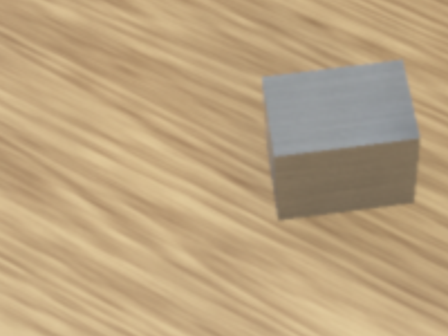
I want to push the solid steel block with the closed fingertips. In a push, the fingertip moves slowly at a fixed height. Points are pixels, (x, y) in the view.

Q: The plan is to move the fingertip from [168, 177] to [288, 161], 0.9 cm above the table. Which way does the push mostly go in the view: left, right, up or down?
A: right

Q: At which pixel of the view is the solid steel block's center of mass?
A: [339, 141]

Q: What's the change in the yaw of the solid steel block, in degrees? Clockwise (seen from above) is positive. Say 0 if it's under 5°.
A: 0
